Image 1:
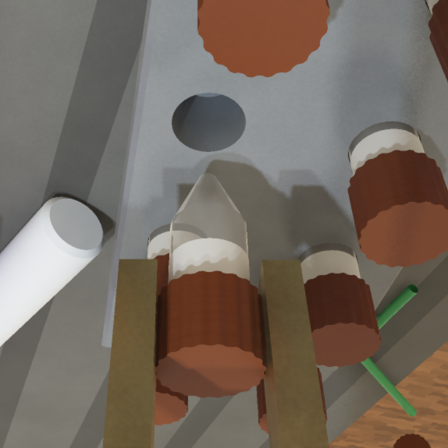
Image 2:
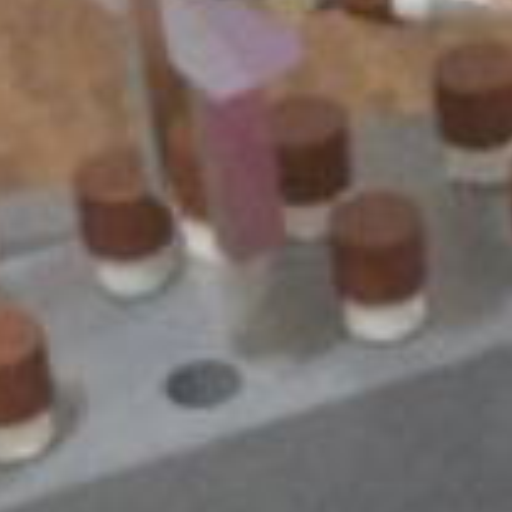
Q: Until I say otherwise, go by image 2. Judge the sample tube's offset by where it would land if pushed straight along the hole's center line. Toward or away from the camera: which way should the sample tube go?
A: Toward the camera
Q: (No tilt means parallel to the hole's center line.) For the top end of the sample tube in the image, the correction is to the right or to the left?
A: left
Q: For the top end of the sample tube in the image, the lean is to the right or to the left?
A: right
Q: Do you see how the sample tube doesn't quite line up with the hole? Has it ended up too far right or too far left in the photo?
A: It's ended up too far right.
